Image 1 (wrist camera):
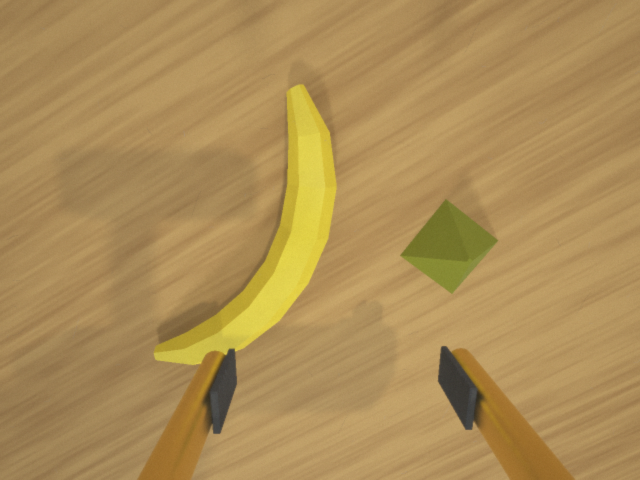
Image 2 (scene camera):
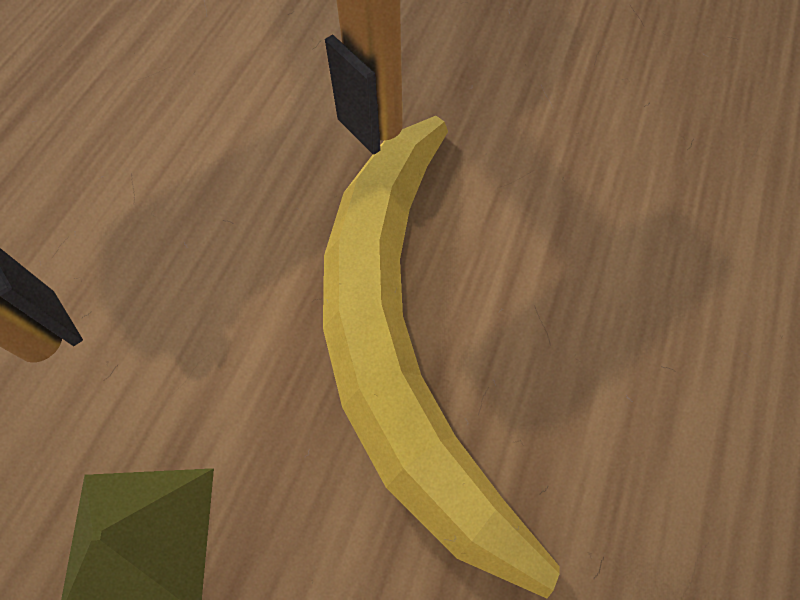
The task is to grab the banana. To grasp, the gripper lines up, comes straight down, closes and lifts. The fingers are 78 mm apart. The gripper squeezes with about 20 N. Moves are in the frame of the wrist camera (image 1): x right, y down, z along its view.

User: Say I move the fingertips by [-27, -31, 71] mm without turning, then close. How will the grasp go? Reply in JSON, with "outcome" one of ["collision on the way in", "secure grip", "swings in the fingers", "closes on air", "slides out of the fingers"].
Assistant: {"outcome": "secure grip"}

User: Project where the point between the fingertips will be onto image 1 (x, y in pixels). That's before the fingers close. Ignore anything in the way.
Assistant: [286, 268]
